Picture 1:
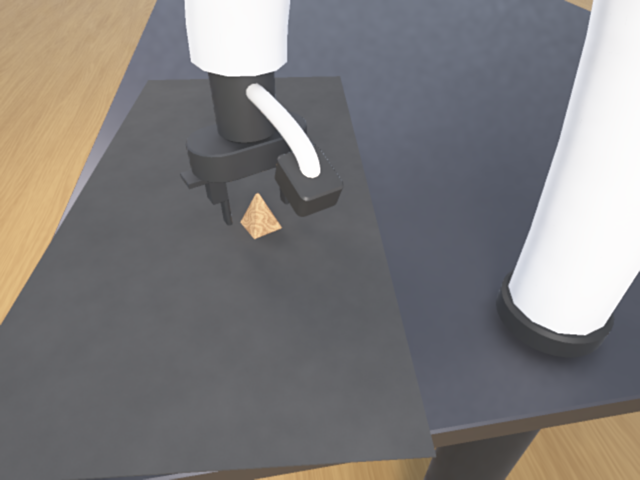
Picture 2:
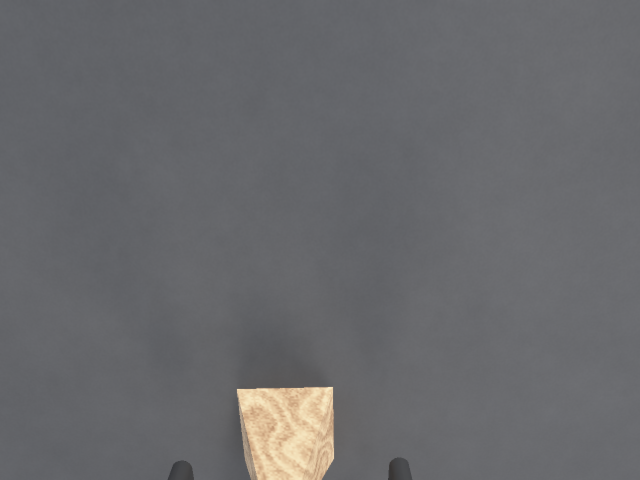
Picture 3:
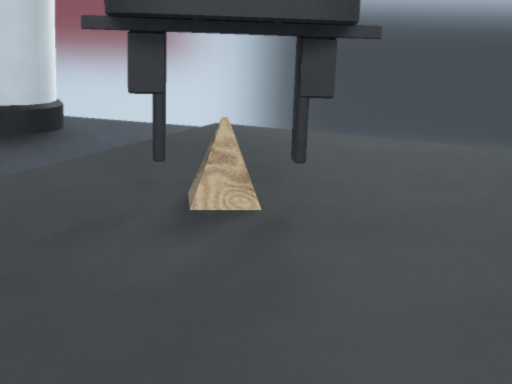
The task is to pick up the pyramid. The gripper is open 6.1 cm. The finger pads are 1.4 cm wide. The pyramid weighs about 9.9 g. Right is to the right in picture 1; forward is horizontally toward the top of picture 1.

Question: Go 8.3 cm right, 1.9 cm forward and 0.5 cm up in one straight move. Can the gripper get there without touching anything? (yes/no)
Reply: no
